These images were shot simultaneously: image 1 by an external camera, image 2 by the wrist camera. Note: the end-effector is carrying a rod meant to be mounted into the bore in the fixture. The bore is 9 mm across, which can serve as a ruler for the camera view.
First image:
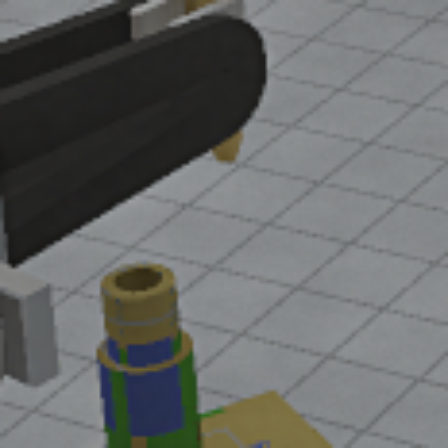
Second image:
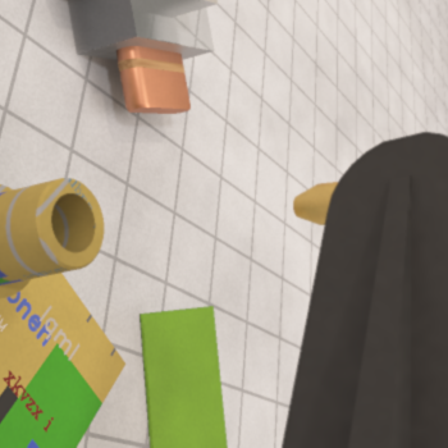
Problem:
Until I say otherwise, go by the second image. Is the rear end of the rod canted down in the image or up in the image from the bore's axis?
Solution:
down

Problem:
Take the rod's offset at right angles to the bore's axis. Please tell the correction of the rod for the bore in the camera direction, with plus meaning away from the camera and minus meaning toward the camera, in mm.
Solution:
-19 mm

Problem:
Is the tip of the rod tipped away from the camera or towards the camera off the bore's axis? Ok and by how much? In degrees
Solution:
away, 2 deg
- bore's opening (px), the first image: [137, 279]
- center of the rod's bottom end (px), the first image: [226, 158]
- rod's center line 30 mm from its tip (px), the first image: [205, 14]
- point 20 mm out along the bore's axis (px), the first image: [127, 183]
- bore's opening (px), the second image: [74, 222]
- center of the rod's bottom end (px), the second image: [298, 206]
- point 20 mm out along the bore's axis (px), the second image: [189, 196]
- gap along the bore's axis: 27 mm
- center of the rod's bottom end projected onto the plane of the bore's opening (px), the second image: [157, 236]
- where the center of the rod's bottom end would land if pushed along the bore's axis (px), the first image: [238, 289]

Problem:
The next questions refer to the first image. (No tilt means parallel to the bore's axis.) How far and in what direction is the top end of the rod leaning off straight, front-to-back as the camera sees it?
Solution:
5° toward the camera

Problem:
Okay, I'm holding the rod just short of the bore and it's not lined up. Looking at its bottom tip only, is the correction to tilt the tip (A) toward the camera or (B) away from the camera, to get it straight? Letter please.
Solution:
A
